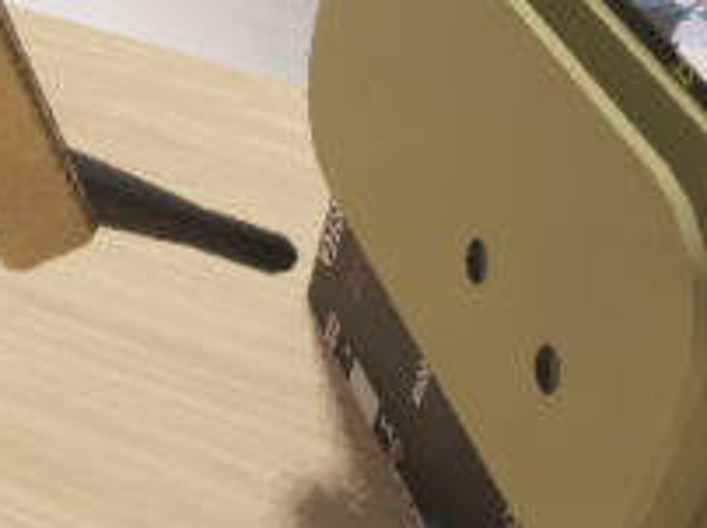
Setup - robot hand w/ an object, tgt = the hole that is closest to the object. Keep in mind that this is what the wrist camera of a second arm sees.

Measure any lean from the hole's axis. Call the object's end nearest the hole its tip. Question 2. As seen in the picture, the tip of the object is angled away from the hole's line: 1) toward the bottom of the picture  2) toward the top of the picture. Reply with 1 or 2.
1

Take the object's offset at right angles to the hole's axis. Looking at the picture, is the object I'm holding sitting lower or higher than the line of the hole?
higher

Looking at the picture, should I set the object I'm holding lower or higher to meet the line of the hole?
lower

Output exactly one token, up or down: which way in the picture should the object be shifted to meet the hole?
down

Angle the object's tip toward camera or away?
toward
